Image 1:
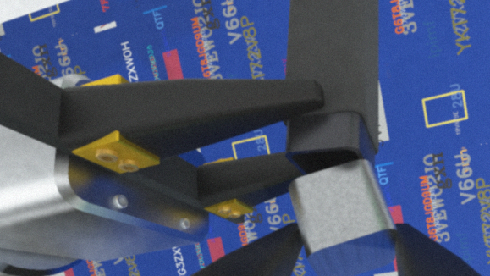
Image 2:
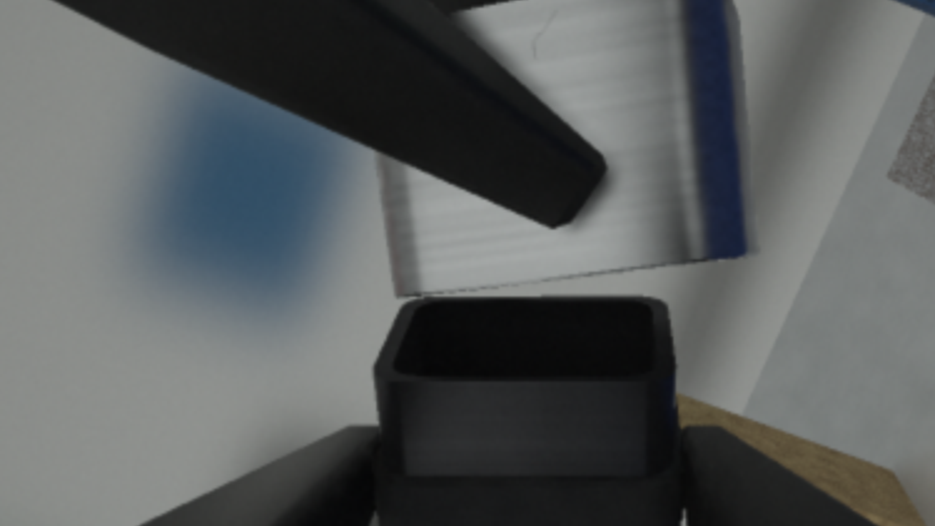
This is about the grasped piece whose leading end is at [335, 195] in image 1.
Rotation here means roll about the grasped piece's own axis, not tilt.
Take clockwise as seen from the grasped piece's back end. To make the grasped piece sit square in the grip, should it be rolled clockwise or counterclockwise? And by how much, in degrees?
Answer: clockwise, 2°
